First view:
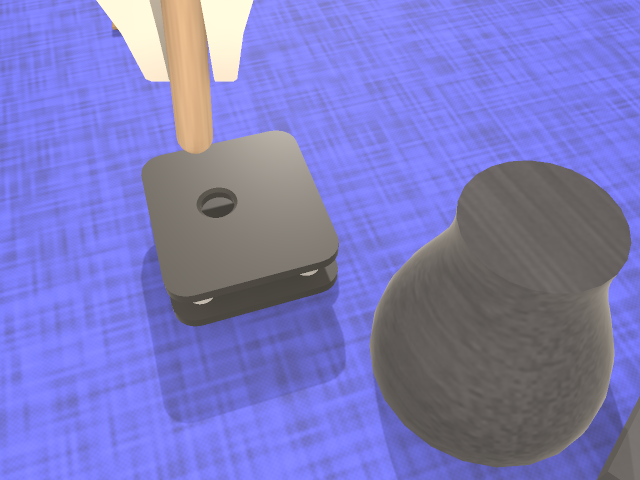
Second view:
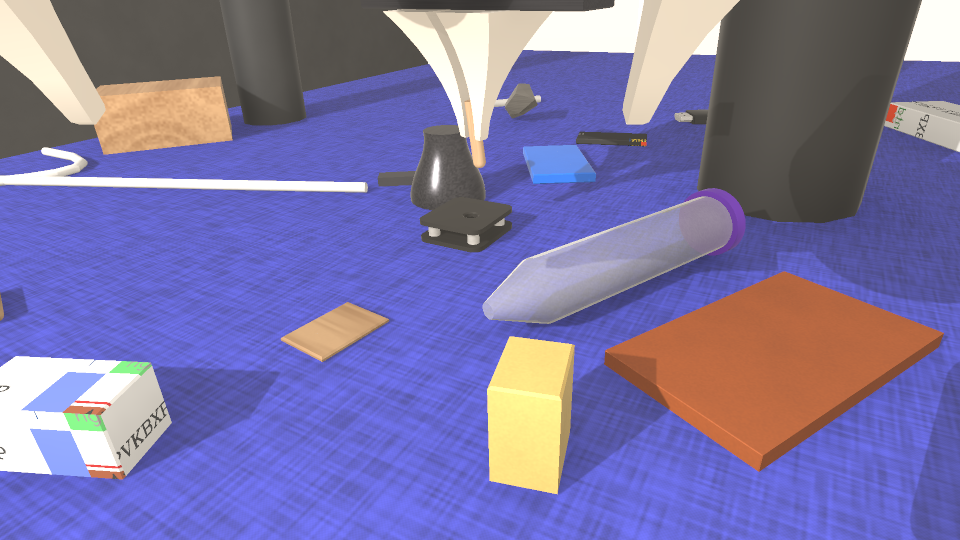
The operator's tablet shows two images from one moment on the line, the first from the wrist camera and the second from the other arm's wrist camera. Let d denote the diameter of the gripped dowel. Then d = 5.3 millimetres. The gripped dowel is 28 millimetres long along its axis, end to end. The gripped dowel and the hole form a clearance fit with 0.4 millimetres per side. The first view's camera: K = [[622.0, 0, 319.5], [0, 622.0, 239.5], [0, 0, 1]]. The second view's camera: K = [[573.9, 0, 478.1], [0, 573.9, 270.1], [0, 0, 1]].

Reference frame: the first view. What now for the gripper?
Swing the gripped dowel's top 5 degrees left and 3 degrees toward the camera, pivoting on its bottom. Shift the gripped dowel 1.6 mm right and 6.0 mm away from the camera. Then slide it straight in.
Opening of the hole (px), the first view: (217, 202)
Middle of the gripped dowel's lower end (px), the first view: (196, 149)
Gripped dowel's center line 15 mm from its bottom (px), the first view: (188, 62)
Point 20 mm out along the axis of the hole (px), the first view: (200, 119)
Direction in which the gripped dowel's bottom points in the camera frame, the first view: [-0.08, 0.66, 0.74]
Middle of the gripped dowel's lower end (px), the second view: (480, 167)
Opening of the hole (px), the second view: (471, 214)
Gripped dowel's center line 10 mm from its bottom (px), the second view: (477, 144)
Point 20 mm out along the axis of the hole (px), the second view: (469, 169)
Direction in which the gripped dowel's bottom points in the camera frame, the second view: [0.14, 0.89, 0.44]
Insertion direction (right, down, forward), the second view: [0.03, 0.89, 0.45]
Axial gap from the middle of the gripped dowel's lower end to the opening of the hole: 19.5 mm
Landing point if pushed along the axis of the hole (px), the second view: (481, 211)
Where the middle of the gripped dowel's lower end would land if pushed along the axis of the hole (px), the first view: (213, 229)
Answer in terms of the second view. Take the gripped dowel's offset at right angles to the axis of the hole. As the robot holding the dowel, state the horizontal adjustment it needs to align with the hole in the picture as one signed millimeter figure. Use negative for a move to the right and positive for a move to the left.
+4.6 mm
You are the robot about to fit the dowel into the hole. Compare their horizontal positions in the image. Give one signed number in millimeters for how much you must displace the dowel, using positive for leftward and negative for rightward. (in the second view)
+4.6 mm
